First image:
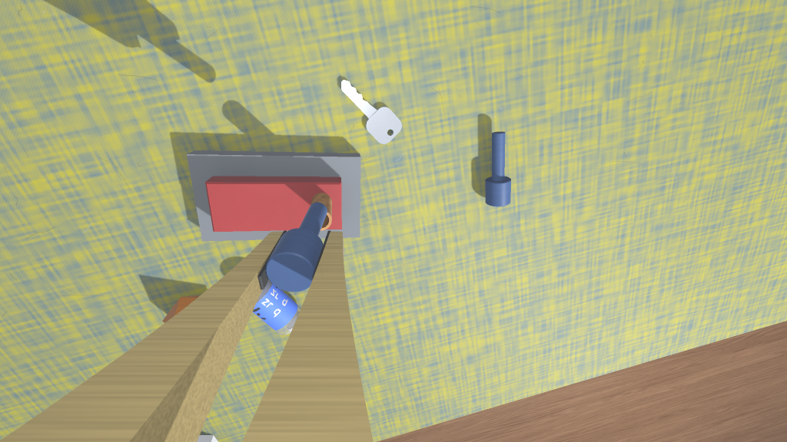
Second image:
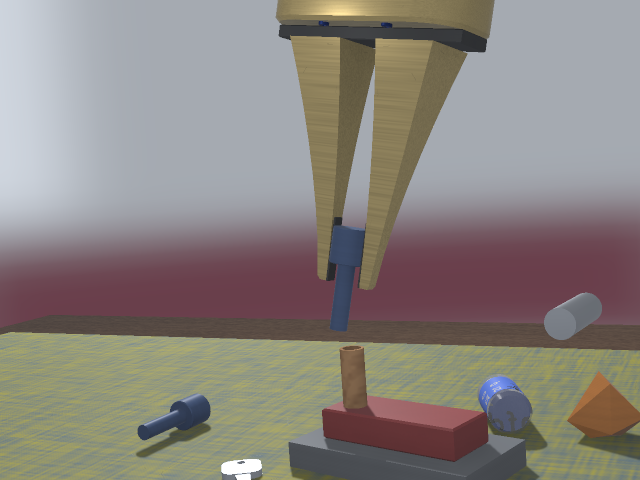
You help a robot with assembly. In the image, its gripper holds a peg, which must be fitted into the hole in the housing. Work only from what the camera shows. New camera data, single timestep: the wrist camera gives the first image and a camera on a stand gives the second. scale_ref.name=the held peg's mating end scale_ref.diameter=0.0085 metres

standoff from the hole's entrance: 11.1 mm

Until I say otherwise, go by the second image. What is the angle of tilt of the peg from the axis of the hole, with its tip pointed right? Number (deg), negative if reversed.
-11

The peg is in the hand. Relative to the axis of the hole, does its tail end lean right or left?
right
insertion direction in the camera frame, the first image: [-0.17, -0.38, 0.91]
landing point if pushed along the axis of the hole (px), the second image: [339, 352]

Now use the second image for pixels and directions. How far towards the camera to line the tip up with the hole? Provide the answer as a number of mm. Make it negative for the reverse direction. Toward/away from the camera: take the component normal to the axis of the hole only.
-7.5

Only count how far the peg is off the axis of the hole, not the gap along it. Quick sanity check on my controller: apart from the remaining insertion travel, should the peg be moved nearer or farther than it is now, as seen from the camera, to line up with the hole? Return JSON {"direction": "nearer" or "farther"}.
{"direction": "farther"}
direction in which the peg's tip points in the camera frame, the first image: [0.00, -0.47, 0.88]
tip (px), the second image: [338, 329]
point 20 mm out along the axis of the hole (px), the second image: [348, 307]
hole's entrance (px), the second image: [351, 347]

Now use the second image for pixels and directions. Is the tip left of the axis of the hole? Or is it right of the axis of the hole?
left

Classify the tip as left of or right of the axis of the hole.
left
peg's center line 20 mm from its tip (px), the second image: [343, 288]
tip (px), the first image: [318, 210]
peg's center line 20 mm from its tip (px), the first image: [308, 231]
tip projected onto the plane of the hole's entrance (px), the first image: [319, 202]
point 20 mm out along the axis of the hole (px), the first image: [318, 236]

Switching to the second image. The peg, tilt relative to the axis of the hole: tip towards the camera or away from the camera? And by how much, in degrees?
1° away
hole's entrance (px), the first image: [320, 220]
